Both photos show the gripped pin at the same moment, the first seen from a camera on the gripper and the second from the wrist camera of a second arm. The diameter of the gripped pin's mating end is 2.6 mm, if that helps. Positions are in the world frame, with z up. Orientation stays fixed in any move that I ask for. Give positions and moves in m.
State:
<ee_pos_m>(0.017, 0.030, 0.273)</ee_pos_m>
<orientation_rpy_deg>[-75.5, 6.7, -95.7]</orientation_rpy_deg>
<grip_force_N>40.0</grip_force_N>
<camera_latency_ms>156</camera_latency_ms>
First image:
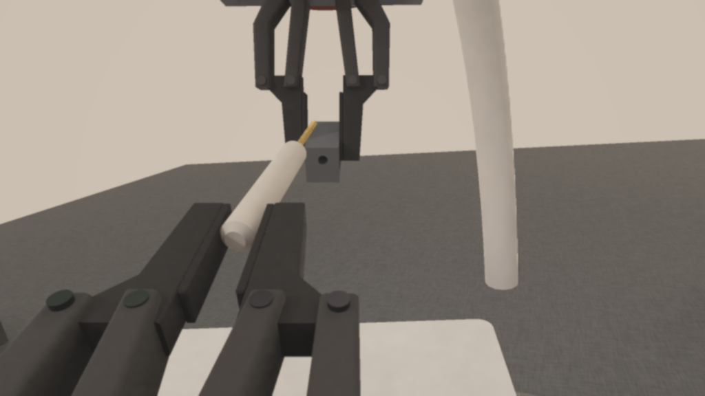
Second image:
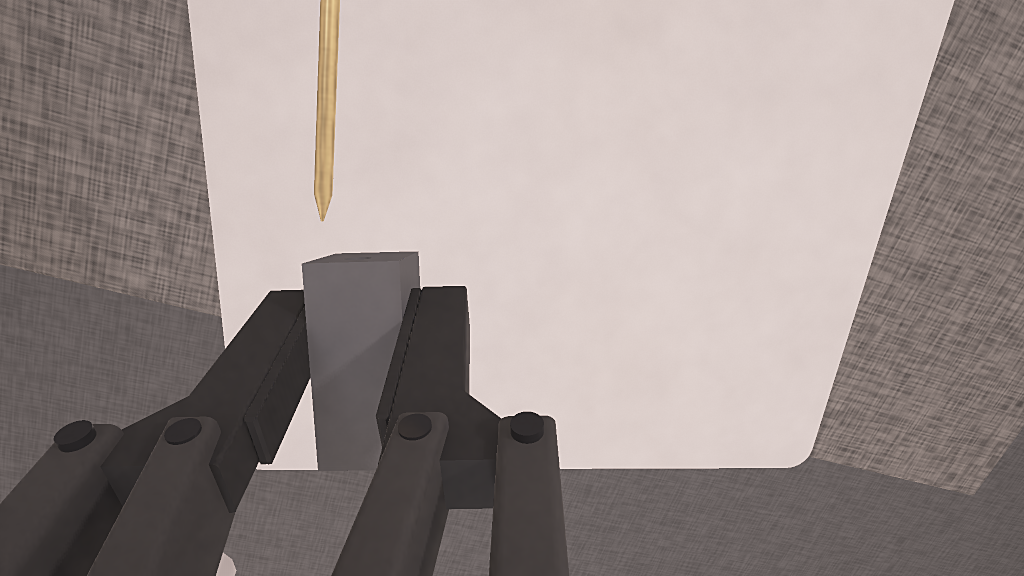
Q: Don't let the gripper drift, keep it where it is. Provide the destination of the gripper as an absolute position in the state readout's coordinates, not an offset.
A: (0.017, 0.030, 0.273)

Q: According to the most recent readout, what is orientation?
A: [-75.5, 6.7, -95.7]
